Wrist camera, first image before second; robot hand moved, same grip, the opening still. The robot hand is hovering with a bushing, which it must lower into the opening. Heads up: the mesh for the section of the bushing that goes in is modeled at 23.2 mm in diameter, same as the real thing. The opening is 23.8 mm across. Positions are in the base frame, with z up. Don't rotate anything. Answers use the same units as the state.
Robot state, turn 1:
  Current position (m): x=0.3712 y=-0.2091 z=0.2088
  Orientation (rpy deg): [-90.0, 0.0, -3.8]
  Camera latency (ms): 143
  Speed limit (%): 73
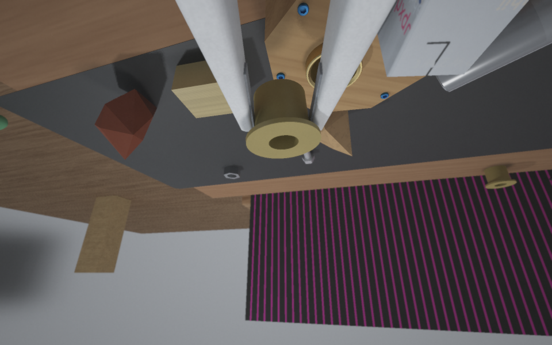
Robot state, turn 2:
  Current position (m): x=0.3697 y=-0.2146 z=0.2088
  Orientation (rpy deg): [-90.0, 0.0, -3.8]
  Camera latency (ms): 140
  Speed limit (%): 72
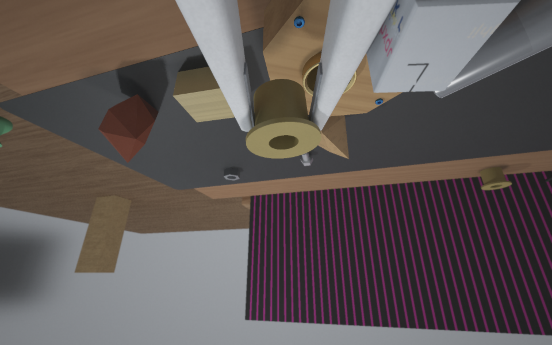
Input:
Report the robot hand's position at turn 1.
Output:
x=0.3712 y=-0.2091 z=0.2088

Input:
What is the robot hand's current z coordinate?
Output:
0.2088 m

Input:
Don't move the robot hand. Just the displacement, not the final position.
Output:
x=0.0000 y=0.0000 z=0.0000

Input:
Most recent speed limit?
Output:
72%
